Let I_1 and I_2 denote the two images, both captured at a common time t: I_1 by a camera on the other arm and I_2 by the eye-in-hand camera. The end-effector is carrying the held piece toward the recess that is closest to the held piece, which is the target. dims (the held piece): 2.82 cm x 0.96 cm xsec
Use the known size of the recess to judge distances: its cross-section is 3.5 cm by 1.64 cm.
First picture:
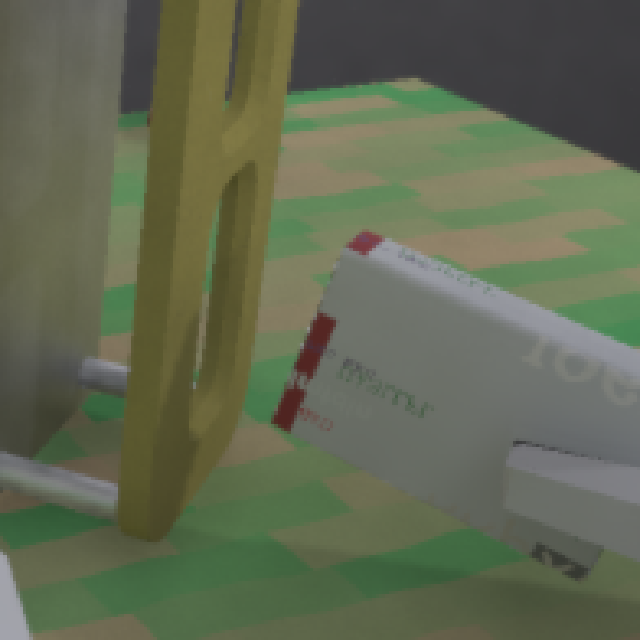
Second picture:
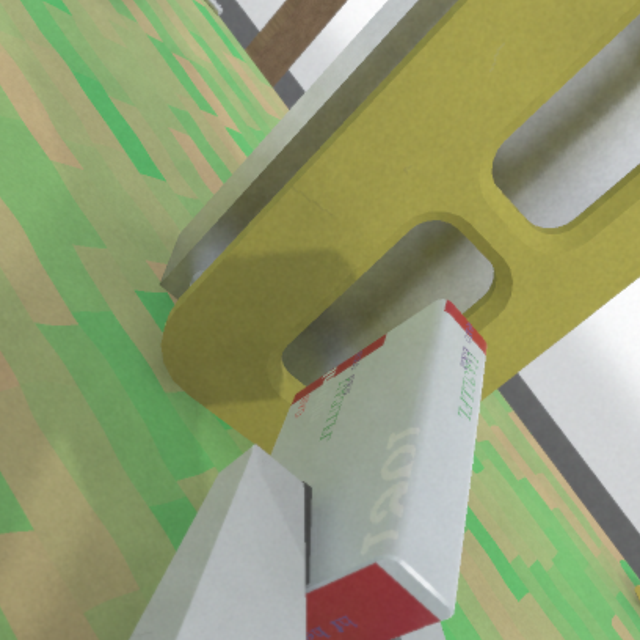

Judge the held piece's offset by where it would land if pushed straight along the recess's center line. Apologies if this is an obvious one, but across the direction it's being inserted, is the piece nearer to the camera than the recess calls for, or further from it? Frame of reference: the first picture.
nearer
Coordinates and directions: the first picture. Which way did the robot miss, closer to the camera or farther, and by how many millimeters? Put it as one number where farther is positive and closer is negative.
-0.8 mm
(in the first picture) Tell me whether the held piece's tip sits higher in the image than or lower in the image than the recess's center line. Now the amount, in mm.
lower, 0.5 mm
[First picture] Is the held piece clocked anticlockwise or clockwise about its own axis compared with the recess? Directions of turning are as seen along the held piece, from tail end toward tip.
clockwise
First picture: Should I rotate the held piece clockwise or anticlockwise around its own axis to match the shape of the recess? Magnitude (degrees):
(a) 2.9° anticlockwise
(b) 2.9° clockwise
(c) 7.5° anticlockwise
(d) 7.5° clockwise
a
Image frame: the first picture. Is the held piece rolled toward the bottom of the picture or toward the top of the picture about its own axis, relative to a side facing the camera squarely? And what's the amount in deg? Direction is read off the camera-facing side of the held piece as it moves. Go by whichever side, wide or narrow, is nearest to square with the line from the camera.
down, 24.9°
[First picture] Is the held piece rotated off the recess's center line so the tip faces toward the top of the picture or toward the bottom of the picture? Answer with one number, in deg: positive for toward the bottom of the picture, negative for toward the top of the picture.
-13.2
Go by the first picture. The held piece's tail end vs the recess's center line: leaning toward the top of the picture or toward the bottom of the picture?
down
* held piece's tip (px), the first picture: (316, 327)
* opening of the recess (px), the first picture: (223, 303)
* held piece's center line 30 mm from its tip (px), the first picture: (536, 433)
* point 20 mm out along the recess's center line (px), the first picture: (370, 336)
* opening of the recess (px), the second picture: (385, 330)
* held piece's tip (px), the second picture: (385, 373)
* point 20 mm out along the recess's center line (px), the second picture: (394, 404)
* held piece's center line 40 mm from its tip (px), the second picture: (320, 607)
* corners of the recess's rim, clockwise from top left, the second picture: (266, 370), (437, 211), (512, 288), (342, 431)
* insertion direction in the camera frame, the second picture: [0.00, -0.59, 0.81]
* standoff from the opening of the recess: 13.1 mm
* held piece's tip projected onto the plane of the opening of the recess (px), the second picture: (380, 327)
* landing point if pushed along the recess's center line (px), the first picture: (220, 306)
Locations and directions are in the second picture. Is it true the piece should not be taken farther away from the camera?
No
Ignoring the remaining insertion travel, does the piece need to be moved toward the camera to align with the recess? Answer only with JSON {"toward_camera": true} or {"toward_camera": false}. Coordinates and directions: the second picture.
{"toward_camera": false}
